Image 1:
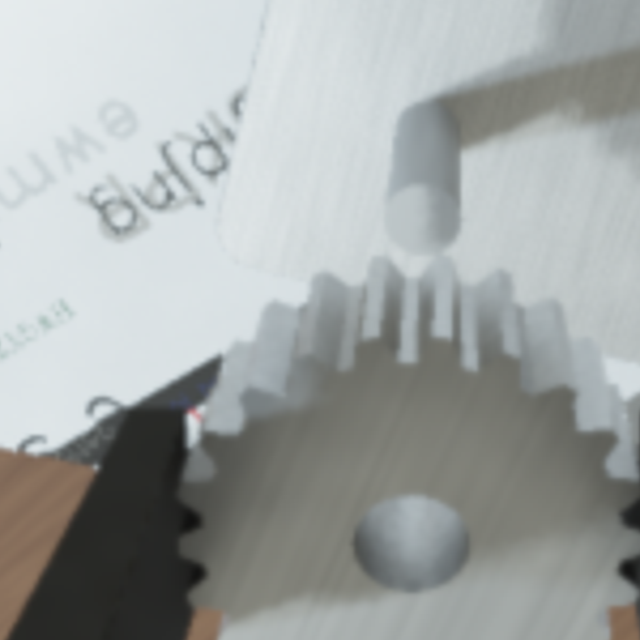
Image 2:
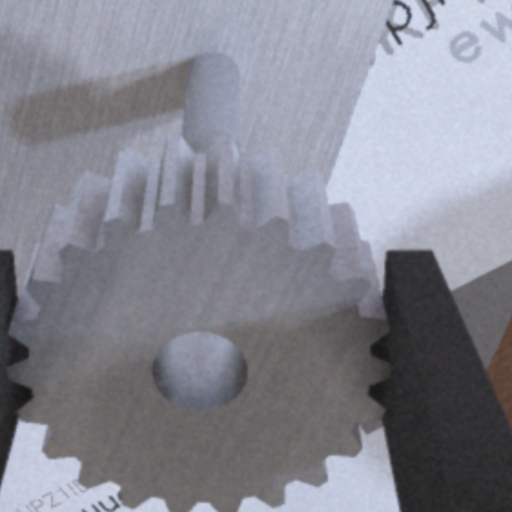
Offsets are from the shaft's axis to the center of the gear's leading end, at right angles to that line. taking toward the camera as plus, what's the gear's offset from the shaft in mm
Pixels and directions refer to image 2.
+4.4 mm
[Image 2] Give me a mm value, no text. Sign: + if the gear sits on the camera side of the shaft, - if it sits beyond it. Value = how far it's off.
4.4
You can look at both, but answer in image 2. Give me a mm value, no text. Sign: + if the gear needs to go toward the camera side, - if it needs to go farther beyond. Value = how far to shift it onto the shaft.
-4.4
